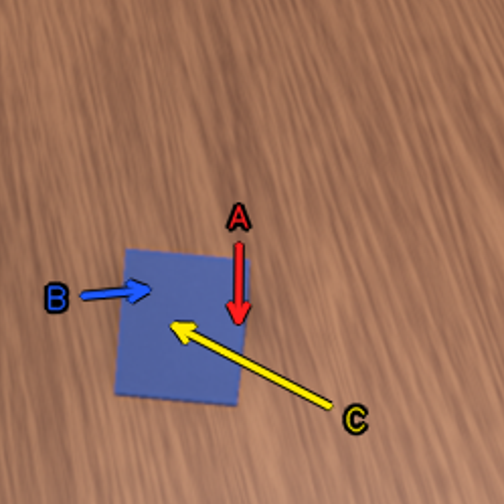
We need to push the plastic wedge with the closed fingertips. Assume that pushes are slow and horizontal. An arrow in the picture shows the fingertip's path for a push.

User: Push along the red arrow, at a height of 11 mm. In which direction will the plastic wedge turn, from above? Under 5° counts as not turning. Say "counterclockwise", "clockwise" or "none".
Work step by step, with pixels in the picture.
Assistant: The push goes from (239, 245) to (238, 320).
In the picture, it goes mostly down.
The center of mass is at (184, 318).
The push's line passes right of the center of mass.
Pushing down, right of the center of mass, turns it clockwise.
Answer: clockwise
